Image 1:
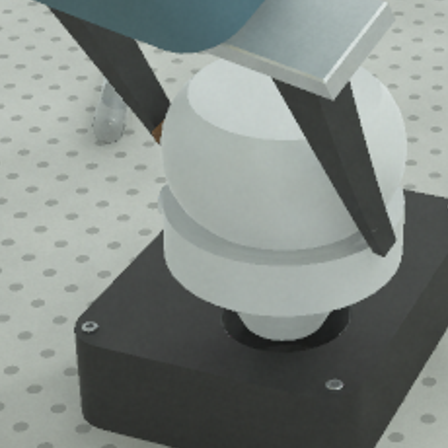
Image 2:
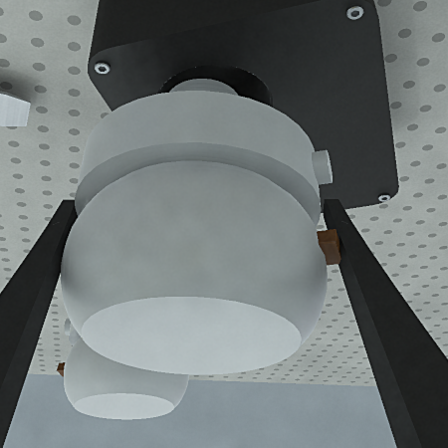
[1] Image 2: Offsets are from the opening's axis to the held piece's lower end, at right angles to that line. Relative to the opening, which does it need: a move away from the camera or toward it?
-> away
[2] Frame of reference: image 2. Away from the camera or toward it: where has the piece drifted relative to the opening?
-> Toward it
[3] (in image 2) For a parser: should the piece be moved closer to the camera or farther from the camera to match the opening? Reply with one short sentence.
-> It should be moved farther from the camera.
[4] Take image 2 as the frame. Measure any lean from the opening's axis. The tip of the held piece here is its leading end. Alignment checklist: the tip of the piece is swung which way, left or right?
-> right
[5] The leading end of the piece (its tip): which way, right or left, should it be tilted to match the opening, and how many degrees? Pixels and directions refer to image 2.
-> Left, 2°
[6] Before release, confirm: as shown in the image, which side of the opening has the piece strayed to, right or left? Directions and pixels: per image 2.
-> Left
